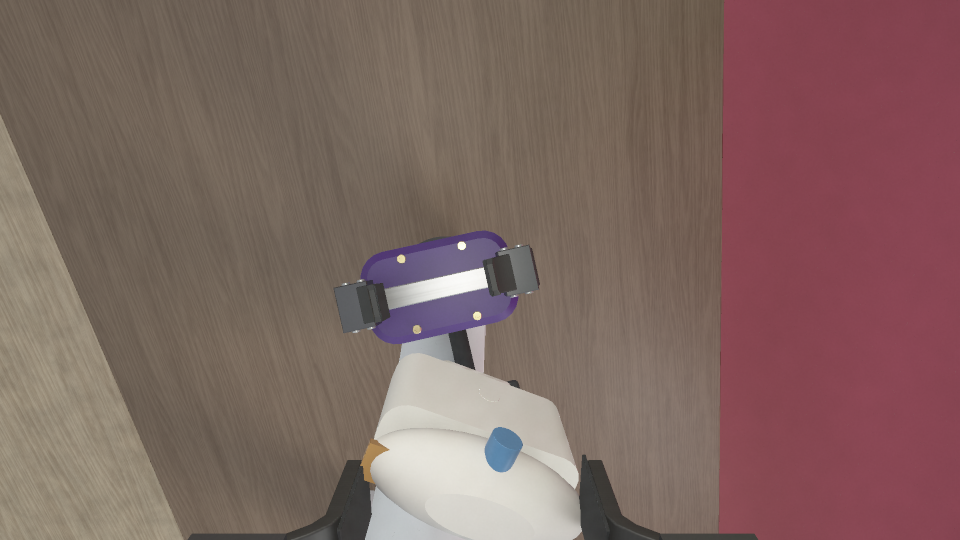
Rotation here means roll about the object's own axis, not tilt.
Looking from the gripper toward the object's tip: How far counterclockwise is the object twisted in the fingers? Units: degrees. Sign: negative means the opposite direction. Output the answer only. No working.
-23
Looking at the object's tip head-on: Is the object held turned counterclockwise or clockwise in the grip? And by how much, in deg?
Counterclockwise, 23°
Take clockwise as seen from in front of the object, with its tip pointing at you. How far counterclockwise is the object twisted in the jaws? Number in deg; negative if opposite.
23
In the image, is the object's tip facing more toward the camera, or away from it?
Away
